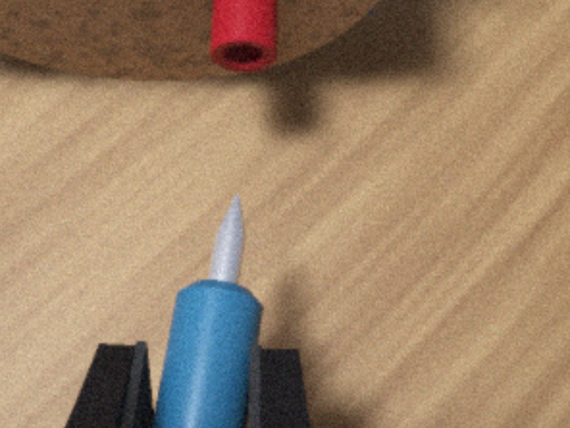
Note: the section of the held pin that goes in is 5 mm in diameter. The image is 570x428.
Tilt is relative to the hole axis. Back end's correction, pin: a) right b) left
a
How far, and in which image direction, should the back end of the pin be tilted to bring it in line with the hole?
7° to the right
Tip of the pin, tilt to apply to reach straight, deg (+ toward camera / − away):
4°
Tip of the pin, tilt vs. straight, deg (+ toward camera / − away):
-4°
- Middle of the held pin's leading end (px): (237, 195)
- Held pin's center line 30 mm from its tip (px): (208, 368)
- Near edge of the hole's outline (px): (243, 47)
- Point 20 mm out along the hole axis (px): (239, 158)
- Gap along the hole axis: 27 mm
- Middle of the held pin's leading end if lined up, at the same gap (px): (238, 197)
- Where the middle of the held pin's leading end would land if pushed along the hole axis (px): (243, 55)
